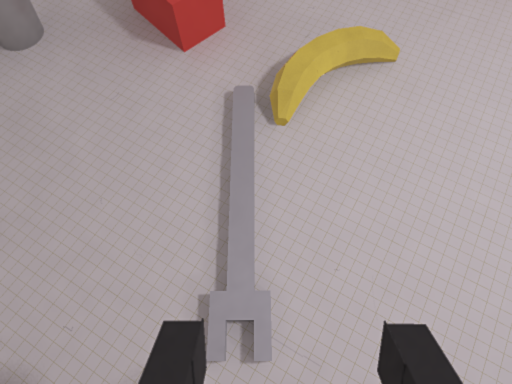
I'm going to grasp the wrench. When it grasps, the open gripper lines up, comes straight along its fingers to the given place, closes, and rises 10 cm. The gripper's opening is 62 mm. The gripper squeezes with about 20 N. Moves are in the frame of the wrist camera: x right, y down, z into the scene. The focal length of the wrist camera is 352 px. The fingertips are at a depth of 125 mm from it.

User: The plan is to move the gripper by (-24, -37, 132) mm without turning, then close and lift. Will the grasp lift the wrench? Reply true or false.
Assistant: true

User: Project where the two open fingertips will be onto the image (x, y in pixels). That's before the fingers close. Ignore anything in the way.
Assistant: (198, 215) and (283, 216)
